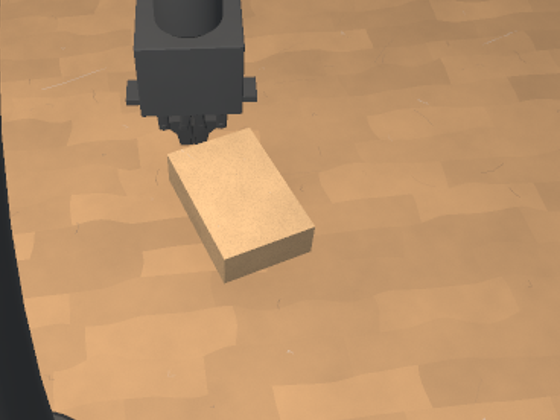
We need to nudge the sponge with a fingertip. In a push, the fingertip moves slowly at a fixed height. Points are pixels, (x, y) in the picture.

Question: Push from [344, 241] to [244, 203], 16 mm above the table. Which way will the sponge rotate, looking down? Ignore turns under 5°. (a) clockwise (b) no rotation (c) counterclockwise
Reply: a
